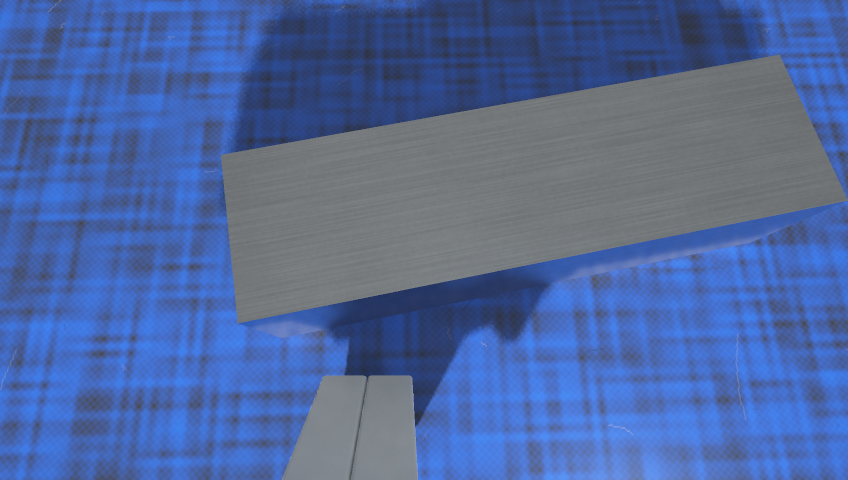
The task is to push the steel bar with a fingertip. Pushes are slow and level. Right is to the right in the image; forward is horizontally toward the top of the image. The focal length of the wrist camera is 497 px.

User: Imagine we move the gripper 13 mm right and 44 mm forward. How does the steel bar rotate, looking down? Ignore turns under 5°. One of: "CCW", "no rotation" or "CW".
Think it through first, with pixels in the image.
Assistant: The push goes from [368, 416] to [425, 228].
In the image, it goes mostly up.
The center of mass is at [517, 204]. Projected to the push's height, it's at [513, 211].
The push's line passes left of the center of mass.
Pushing up, left of the center of mass, turns it clockwise.
Answer: CW
